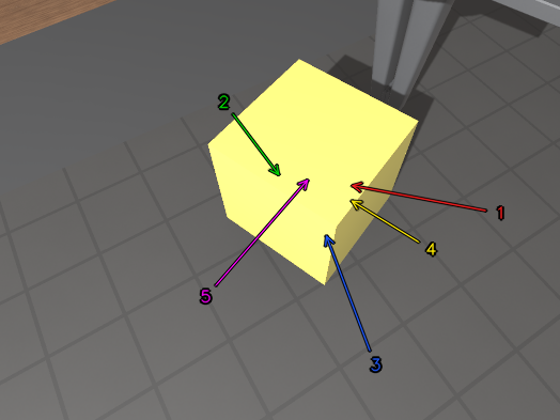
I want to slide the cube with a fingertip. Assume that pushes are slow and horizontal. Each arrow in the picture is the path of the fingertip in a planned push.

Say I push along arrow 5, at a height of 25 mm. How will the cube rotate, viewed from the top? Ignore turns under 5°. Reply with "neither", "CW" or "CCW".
neither
